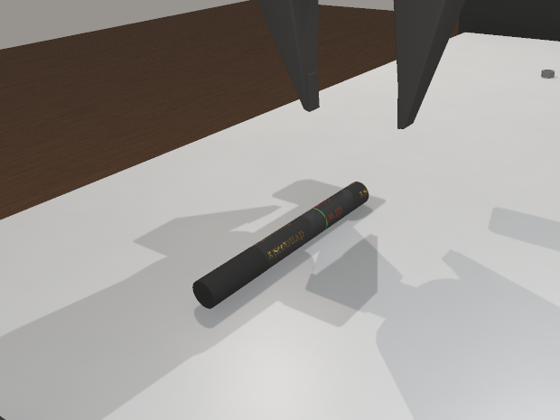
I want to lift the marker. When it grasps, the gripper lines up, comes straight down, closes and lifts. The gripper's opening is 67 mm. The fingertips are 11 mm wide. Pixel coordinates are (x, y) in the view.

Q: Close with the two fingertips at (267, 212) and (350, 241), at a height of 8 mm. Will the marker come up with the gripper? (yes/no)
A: yes
